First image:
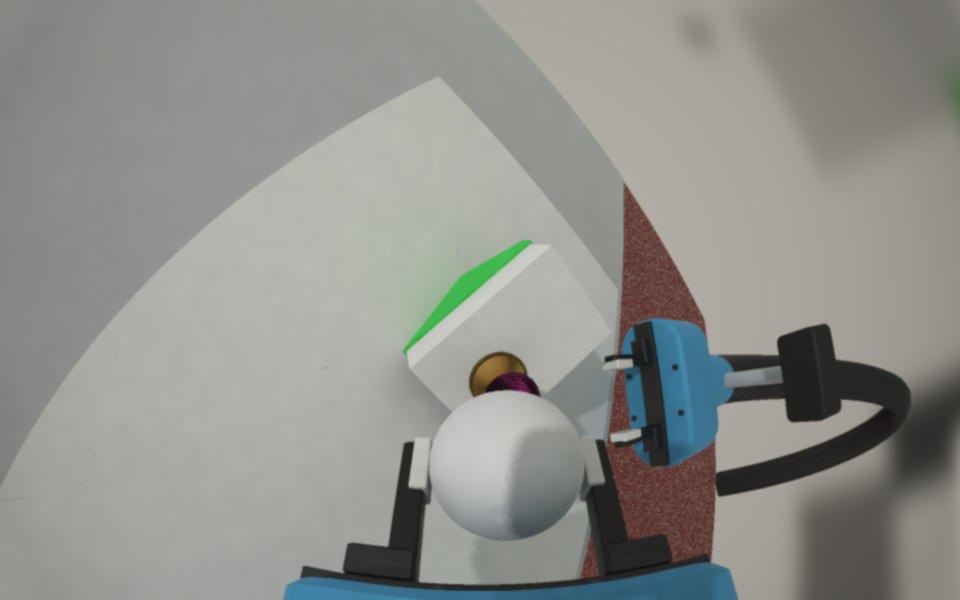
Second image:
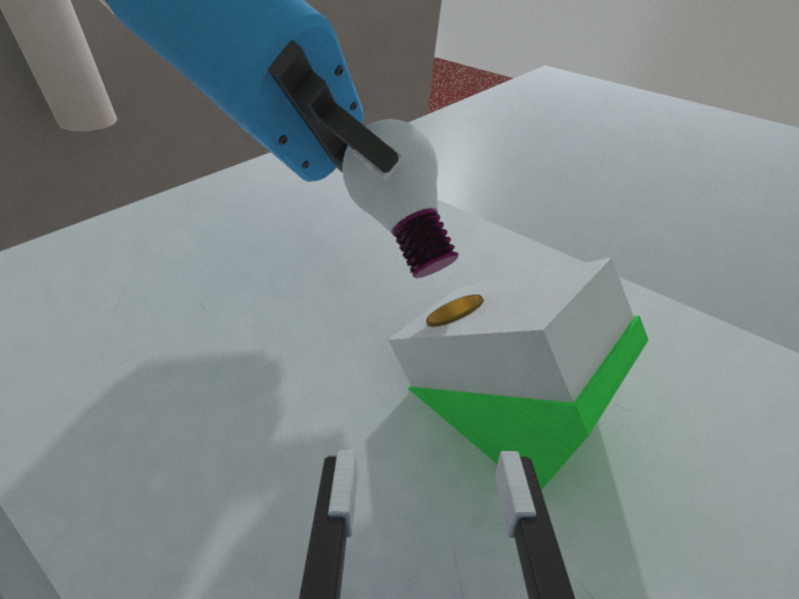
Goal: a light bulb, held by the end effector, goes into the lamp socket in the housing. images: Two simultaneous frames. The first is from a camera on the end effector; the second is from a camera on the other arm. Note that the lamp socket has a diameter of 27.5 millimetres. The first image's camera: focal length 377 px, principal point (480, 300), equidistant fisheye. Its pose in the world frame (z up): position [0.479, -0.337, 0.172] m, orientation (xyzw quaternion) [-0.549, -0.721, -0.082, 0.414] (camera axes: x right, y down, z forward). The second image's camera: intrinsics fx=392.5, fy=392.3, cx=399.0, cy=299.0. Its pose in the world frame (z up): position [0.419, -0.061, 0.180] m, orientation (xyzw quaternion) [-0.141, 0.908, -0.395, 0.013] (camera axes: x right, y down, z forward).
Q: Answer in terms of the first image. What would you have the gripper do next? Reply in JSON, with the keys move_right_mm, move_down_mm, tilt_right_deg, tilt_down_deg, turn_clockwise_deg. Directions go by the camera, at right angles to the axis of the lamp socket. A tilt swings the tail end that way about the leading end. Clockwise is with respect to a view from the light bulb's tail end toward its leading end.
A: {"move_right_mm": 0.3, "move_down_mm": 0.9, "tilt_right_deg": 20, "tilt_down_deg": 0, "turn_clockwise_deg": 0}
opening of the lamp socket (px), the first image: (499, 381)
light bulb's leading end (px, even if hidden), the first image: (512, 397)
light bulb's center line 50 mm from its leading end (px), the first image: (507, 455)
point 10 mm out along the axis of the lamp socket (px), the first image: (505, 388)
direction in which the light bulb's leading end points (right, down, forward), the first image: [0.11, -0.15, 0.98]
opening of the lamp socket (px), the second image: (453, 308)
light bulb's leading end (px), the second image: (436, 267)
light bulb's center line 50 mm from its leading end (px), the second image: (395, 181)
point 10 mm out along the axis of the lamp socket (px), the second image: (445, 290)
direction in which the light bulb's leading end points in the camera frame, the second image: [0.41, 0.90, -0.16]
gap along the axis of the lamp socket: 22.5 mm
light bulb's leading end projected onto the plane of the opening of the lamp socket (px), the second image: (454, 307)
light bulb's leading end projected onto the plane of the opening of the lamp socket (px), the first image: (498, 380)
